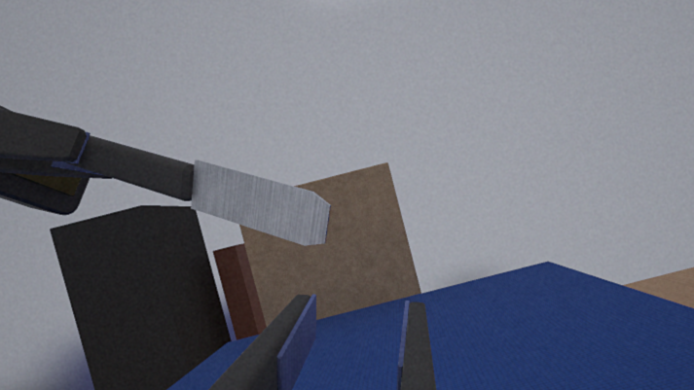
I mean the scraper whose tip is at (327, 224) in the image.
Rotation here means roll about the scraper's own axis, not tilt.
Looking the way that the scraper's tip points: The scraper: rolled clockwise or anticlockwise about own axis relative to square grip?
clockwise

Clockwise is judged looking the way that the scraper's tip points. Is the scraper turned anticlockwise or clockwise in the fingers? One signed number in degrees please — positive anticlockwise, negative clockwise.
-25

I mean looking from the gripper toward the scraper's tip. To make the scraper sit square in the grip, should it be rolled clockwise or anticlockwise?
anticlockwise
